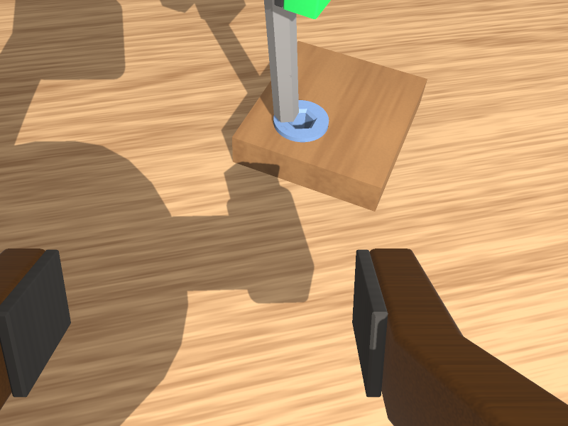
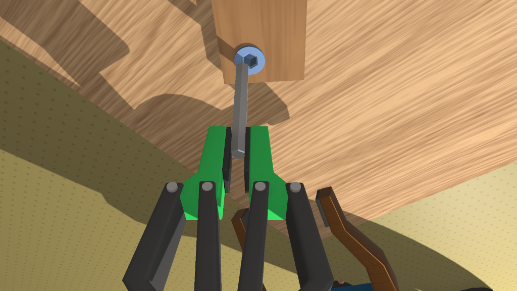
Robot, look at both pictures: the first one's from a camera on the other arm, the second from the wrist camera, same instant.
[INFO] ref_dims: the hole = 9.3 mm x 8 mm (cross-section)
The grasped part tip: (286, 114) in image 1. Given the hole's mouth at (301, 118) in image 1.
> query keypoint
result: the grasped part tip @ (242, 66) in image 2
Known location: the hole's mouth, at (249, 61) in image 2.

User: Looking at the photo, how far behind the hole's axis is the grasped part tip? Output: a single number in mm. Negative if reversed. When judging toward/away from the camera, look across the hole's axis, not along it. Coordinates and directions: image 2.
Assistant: 3.2
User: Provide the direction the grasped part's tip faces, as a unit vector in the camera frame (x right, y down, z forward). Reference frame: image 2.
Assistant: [0.00, -0.81, 0.59]
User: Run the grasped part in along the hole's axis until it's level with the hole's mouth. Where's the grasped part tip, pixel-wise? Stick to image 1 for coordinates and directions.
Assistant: (286, 119)
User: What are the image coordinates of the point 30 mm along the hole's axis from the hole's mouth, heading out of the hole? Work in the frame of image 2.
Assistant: (248, 87)
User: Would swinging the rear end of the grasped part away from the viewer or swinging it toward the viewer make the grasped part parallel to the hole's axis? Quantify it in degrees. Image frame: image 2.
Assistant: 11 deg toward
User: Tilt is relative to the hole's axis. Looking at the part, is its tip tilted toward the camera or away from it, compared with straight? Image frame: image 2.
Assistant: toward
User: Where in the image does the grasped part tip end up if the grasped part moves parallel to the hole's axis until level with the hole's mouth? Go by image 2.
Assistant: (242, 65)
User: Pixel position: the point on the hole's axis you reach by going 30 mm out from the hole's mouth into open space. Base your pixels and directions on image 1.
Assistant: (307, 48)
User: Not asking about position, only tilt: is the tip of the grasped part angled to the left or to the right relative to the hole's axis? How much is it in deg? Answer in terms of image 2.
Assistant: 1 deg left
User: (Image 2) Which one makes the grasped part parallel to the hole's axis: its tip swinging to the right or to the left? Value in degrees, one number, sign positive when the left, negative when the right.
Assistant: -1
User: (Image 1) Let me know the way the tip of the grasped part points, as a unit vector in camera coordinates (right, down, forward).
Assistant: [0.04, 0.47, 0.88]
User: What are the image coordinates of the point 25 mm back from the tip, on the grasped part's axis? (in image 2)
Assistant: (241, 94)
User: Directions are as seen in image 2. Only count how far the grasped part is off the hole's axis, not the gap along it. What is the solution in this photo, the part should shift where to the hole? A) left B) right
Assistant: B
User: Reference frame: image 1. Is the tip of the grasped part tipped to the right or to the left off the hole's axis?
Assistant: right
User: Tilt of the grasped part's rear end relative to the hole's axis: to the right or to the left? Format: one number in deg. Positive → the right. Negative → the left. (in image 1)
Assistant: -4
